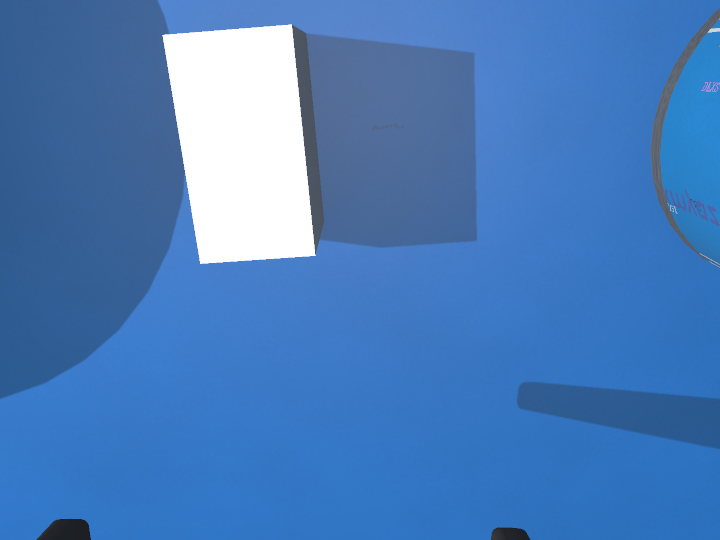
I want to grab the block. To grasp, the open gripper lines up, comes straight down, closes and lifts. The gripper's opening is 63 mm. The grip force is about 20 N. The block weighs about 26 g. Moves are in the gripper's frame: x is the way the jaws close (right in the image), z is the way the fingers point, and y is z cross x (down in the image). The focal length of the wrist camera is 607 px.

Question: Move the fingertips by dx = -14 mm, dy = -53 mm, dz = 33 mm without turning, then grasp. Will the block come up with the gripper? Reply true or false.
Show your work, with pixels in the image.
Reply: Open fingertips: [55, 164] and [401, 171]
Their height above the table: 34 mm
Way in: clear.
Between the pads: nothing. They close 5 mm short of it.
Answer: false

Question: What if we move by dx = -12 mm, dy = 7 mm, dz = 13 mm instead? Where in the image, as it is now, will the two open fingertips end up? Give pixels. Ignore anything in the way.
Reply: [58, 510] and [404, 516]

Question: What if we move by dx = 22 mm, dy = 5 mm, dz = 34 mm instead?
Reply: [262, 440] and [557, 446]

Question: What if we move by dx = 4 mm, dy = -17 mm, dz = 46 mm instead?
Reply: [190, 318] and [475, 324]

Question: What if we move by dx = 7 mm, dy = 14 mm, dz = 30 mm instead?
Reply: [190, 484] and [488, 490]

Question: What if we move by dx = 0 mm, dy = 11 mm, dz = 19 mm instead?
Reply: [140, 508] and [465, 515]

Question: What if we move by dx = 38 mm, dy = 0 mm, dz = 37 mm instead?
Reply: [338, 412] and [630, 418]
